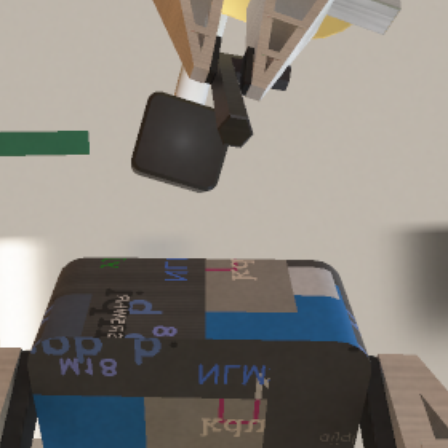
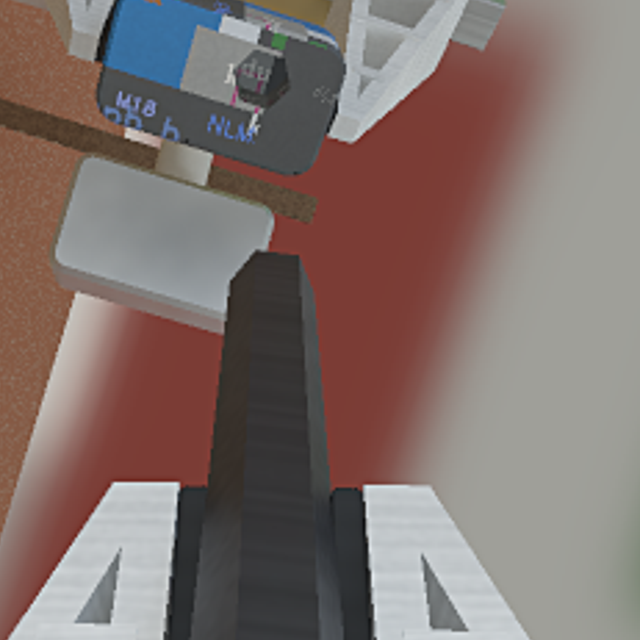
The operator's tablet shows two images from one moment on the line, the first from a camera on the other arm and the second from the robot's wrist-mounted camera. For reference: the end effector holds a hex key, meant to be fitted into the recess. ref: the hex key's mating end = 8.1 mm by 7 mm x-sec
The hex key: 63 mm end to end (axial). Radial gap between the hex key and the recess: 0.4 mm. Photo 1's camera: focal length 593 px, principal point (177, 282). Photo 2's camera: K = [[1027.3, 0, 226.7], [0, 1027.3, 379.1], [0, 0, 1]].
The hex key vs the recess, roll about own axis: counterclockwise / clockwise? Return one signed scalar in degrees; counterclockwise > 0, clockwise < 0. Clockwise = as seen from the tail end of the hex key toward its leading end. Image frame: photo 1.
10
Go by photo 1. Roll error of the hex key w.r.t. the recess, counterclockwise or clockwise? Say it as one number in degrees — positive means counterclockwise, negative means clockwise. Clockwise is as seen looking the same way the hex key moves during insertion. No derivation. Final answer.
10
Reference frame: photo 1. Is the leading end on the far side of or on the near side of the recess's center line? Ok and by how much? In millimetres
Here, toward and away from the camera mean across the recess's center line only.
5.5 mm to the near side
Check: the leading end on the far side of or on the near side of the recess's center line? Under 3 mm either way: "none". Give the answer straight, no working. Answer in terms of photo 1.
Near side
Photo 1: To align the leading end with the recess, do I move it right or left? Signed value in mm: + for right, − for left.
-2.7
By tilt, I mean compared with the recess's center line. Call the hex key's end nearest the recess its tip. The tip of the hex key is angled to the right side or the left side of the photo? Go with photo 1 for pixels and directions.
It is angled to the right side.
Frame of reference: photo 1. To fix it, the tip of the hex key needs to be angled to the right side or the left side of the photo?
It needs to be angled to the left side.
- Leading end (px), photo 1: (235, 132)
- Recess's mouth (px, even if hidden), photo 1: (241, 340)
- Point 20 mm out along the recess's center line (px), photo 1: (234, 261)
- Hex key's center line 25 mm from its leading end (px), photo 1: (228, 98)
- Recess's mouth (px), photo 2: (261, 79)
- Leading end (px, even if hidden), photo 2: (271, 285)
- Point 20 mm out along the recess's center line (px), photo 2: (264, 111)
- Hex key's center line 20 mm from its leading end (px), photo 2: (270, 381)
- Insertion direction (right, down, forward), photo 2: [0.02, -0.46, 0.89]
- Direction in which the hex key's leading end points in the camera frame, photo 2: [0.04, -0.46, 0.89]
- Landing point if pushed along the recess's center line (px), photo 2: (261, 120)
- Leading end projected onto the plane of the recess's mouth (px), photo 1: (258, 305)
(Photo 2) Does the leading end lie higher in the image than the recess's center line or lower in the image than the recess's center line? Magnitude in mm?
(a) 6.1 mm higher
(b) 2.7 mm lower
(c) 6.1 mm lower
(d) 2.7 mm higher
c
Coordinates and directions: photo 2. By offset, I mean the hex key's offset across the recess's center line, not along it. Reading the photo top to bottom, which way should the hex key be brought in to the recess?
Toward the top
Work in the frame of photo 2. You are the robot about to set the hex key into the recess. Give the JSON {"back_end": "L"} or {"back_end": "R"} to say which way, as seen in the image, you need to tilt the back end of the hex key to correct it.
{"back_end": "R"}
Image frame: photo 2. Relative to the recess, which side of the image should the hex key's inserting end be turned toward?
Left
